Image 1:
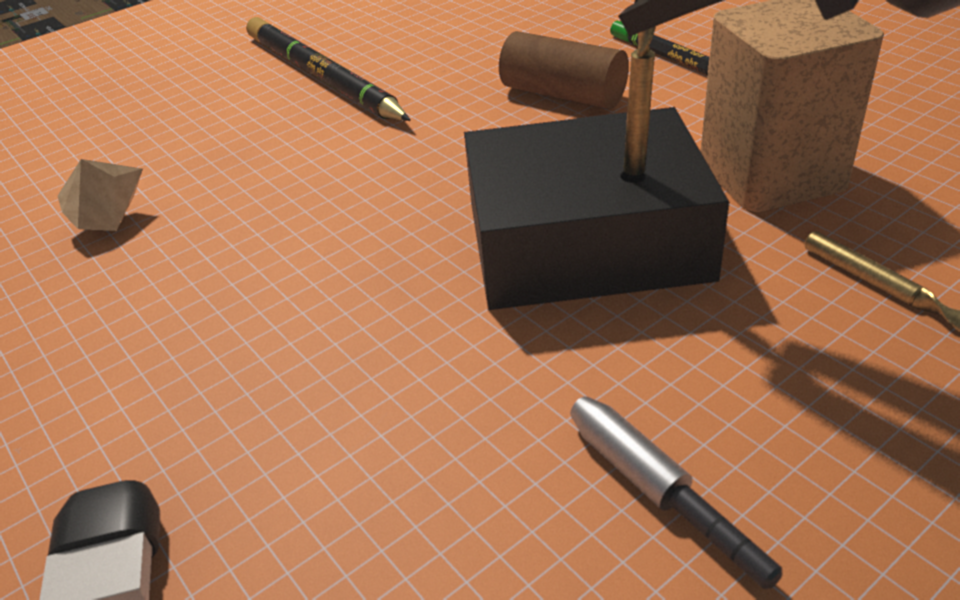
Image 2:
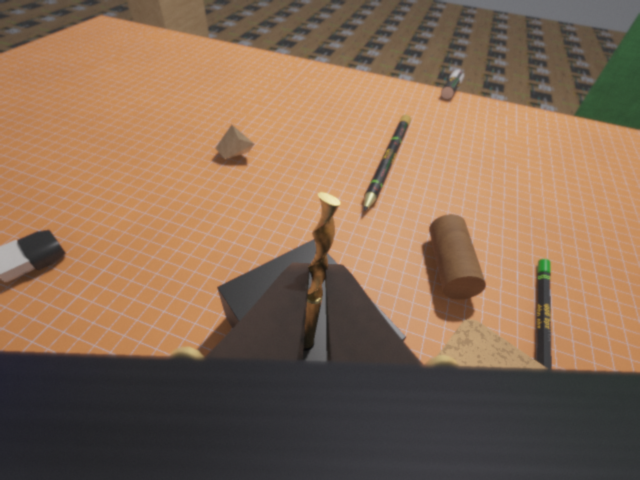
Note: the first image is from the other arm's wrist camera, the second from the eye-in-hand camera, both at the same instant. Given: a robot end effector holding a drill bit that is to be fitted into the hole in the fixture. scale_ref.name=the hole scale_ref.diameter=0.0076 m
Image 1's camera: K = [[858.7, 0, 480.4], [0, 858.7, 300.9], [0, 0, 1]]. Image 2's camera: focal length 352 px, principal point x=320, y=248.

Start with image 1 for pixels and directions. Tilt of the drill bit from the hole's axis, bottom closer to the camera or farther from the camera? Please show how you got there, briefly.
If it were straight, the drill bit would be seen about 58° from end-on
It's seen about 60° from end-on
Its top leans 60 - 58 = 2° farther from the camera, so its bottom points closer to the camera
=> Closer
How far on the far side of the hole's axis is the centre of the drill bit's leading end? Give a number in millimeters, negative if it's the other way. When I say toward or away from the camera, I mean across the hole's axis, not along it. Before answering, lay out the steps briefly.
Image 1: bottom at x=634, y=171, hole at x=633, y=175
Image 2: bottom at x=306, y=341, hole at x=305, y=342
Let g be the gap along the axis, d the offset away from image 1's camera, and s the offset to the right in image 1
s ≈ 0.2 mm
In image 1 it looks 1.3 mm out along the axis: 0.84 g + 0.54 d = 1.3
In image 2 it looks 0.3 mm across the axis (right is positive): 0.92 d + 0.39 s = 0.3
Solving: g = 1.4 mm, d = 0.2 mm
=> 0.2
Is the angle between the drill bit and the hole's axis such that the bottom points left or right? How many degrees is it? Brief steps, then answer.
Bottom at x=634, y=171
30 mm back along its center line: x=641, y=80
If it were straight, that would be at x=637, y=82
The difference has a component of 3.1 px right
At about 3.53 px/mm, that's 3.1 / 3.53 = 0.9 mm
Its top leans asin(0.9 / 30) = 2° that way, so its bottom points left
=> 2° left
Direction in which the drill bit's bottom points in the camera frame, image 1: [0.05, 0.78, 0.63]
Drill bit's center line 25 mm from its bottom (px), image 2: x=310, y=313
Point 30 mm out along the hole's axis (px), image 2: x=307, y=307
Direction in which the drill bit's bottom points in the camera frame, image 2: [-0.10, 0.64, 0.76]
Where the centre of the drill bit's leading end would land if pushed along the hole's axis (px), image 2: x=306, y=342
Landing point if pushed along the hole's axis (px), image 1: x=634, y=175
